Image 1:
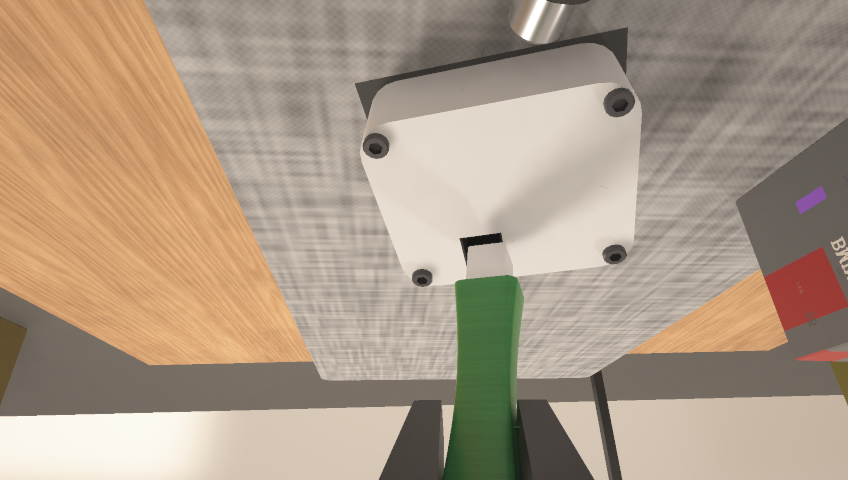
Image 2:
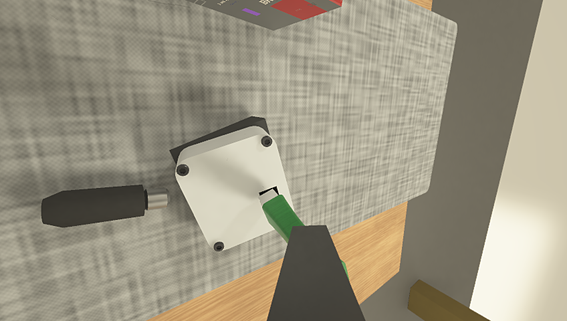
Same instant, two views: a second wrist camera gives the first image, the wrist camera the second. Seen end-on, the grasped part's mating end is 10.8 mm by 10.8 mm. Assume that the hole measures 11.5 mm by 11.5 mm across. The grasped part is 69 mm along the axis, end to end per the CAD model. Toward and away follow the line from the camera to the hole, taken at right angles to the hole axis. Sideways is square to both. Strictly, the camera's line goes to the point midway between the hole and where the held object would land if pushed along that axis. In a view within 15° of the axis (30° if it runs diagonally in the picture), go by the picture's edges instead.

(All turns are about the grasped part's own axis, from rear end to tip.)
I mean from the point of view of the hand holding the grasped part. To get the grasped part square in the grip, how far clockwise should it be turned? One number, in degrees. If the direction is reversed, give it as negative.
15

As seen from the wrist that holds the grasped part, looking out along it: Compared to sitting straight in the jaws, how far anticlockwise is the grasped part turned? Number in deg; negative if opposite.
15
